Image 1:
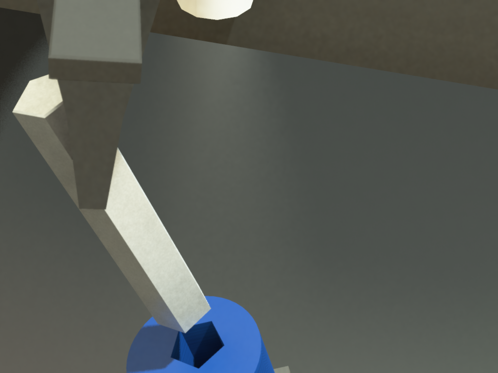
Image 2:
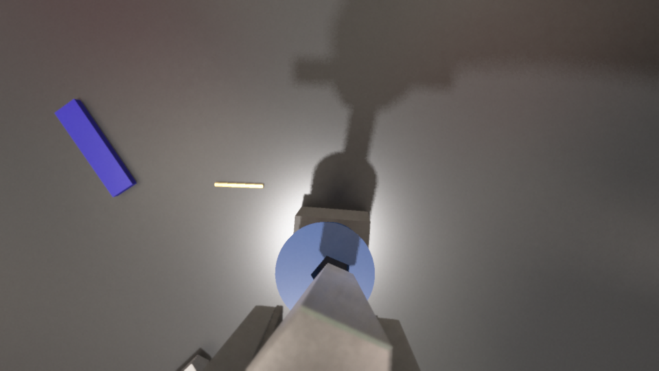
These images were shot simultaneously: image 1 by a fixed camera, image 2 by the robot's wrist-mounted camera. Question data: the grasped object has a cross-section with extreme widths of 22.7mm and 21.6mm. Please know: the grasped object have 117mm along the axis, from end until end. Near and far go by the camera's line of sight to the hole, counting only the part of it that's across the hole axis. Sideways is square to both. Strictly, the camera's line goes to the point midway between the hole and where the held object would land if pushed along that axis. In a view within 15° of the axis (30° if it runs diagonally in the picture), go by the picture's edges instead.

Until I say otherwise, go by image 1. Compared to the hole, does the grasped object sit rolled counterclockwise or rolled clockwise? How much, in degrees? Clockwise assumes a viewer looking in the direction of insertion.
0.0°
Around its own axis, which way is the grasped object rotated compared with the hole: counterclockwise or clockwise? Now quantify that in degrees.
0.0°
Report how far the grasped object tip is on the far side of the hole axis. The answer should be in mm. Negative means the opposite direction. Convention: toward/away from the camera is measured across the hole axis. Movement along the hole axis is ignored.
1
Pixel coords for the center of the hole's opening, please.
[196, 343]
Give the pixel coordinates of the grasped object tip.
[184, 309]
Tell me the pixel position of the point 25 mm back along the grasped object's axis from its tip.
[161, 272]
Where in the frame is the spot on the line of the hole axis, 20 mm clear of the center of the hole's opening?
[183, 316]
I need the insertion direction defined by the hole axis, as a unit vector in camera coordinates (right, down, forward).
[0.22, 0.69, 0.69]
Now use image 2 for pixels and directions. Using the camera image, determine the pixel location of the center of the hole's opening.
[331, 276]
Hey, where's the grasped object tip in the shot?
[333, 286]
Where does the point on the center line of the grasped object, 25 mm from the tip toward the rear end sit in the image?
[332, 294]
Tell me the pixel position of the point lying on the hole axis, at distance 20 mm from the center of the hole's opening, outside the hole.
[330, 283]
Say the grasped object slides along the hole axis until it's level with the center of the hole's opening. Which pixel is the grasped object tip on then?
[334, 278]
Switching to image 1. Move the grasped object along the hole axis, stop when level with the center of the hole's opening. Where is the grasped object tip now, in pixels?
[198, 340]
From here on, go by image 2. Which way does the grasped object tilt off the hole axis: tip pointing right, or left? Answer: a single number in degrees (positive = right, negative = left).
-0.5
